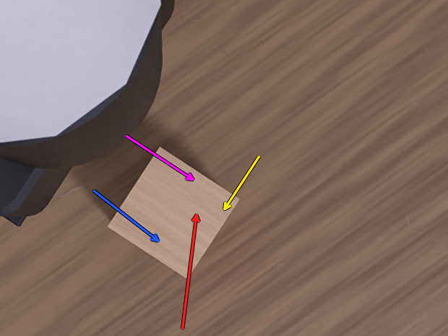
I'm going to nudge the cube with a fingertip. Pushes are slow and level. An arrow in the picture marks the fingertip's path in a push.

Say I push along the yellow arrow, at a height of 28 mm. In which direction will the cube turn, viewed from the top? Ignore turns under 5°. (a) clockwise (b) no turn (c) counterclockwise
a
